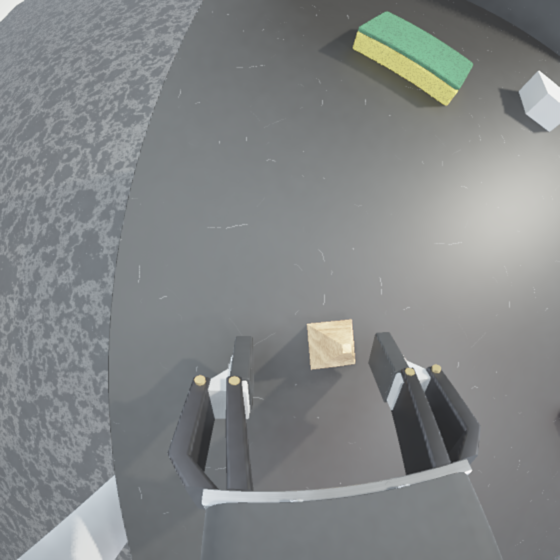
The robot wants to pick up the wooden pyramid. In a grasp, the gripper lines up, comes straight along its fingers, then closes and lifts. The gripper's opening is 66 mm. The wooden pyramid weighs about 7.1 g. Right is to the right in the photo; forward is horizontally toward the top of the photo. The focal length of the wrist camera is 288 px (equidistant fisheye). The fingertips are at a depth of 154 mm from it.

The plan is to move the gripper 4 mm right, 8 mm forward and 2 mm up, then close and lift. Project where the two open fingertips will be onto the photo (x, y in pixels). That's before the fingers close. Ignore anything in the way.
[260, 338] and [378, 334]

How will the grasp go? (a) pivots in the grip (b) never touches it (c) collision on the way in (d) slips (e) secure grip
e

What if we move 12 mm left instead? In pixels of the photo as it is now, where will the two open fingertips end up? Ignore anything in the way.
[232, 352] and [351, 349]

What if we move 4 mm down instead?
[254, 352] and [369, 348]
